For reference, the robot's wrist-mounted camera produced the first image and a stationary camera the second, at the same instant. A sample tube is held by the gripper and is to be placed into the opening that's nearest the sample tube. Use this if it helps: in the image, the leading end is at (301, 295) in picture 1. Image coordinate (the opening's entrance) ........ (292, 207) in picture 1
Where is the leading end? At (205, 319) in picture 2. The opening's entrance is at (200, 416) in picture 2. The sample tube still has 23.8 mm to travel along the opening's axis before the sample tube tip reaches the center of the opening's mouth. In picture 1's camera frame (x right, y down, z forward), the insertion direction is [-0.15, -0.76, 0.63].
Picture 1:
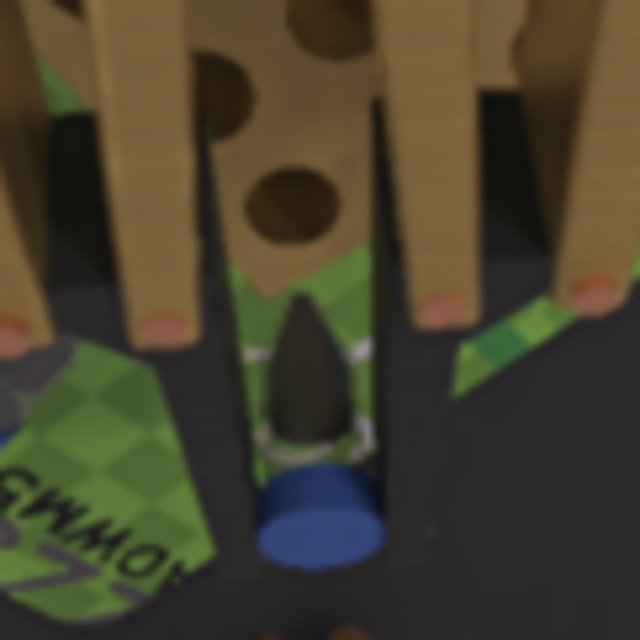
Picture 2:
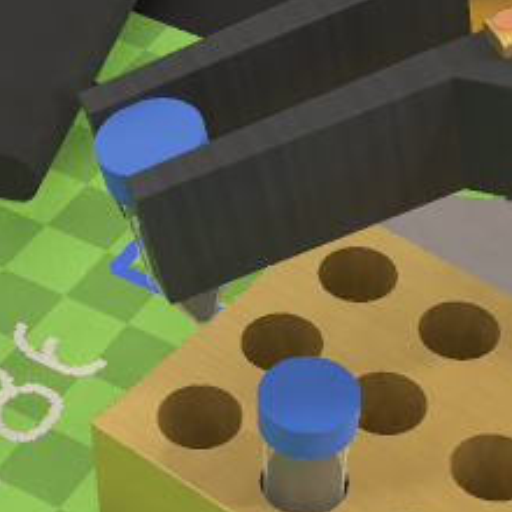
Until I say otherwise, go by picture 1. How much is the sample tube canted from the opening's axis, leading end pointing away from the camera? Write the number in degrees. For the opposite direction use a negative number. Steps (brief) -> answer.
If it were straight, the sample tube would be seen about 41° from end-on
It's seen about 52° from end-on
Its tail end leans 52 - 41 = 11° away from the camera, so its leading end points toward the camera
So: -11

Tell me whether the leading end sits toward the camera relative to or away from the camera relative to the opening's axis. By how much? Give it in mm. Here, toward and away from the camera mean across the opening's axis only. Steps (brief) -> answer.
Picture 1: leading end at (301, 295), opening at (292, 207)
Picture 2: leading end at (205, 319), opening at (200, 416)
Let g be the gap along the axis, d the offset away from picture 1's camera, and s the offset to the right in picture 1
s ≈ -0.8 mm
In picture 1 it looks 12.8 mm out along the axis: 0.6 g + 0.8 d = 12.8
In picture 2 it looks 16.8 mm out along the axis: 0.66 g - 0.29 d - 0.69 s = 16.8
Solving: g = 23.8 mm, d = -1.9 mm
So: 1.9 mm toward

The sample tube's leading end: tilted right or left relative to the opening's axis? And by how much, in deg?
3° right

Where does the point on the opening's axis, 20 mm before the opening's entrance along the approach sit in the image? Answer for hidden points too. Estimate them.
(305, 287)

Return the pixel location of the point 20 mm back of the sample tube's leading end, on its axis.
(311, 407)

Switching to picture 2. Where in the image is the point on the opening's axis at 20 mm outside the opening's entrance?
(198, 340)

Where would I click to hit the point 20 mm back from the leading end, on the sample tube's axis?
(179, 235)

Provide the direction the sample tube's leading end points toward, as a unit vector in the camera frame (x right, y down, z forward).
[0.19, 0.57, 0.80]

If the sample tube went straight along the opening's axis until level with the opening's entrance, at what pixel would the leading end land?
(207, 410)

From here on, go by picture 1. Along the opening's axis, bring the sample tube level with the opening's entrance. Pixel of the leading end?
(286, 199)
